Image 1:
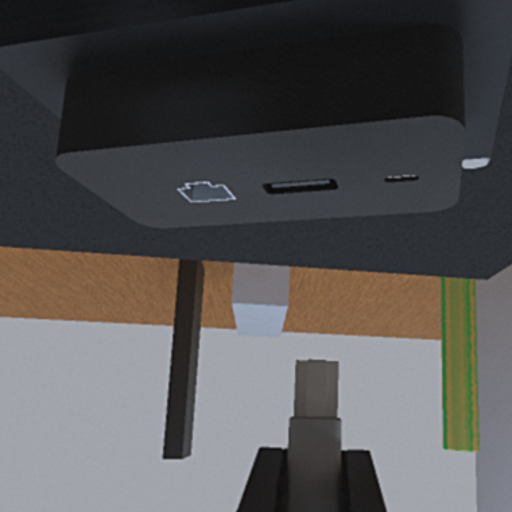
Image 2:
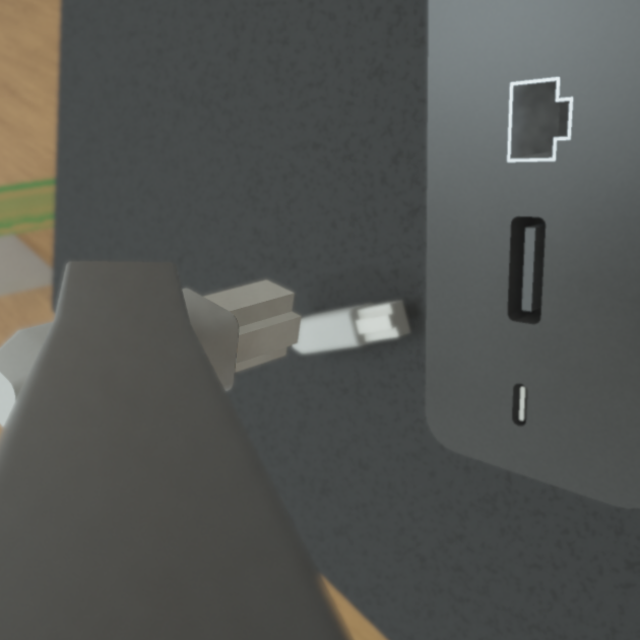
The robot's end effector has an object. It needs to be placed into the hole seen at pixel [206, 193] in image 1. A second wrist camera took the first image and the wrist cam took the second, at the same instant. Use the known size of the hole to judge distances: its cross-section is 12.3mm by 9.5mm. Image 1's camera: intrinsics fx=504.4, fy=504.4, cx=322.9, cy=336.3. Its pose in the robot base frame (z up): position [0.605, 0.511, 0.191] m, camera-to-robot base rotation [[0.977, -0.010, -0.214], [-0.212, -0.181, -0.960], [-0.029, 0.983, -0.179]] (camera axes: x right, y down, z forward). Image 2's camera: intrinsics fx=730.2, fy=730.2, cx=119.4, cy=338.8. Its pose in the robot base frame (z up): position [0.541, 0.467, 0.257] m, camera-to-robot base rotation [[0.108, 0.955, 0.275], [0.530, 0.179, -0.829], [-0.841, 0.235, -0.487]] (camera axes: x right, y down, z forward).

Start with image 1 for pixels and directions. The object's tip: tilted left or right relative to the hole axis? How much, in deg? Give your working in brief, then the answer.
Tip at (317, 362)
30 mm back along its center line: (313, 475)
If it were straight, that would be at (313, 475)
The difference has a component of 0.1 px right
At about 3.77 px/mm, that's 0.1 / 3.77 = 0.0 mm
Its tail end leans asin(0.0 / 30) = 0° that way
=> 0 degrees
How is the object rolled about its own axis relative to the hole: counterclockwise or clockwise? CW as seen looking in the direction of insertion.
clockwise
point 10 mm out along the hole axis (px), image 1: (204, 229)
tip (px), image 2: (277, 317)
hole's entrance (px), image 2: (532, 121)
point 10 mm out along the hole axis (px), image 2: (497, 126)
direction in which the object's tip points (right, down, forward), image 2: [0.84, -0.23, 0.49]
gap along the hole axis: 42.7 mm
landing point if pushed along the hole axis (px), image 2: (435, 270)
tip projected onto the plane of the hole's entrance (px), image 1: (321, 215)
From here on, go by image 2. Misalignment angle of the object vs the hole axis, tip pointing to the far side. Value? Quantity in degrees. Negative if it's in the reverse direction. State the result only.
0
